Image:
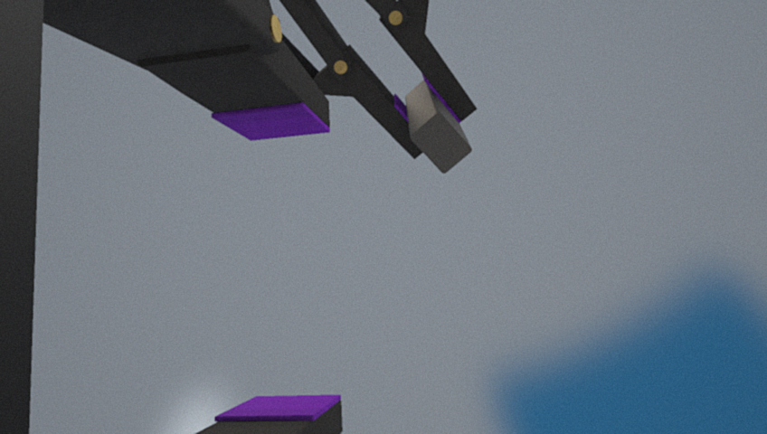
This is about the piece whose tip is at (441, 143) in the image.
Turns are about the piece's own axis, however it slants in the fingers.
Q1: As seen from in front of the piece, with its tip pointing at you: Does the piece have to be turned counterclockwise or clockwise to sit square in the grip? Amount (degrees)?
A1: 2° clockwise
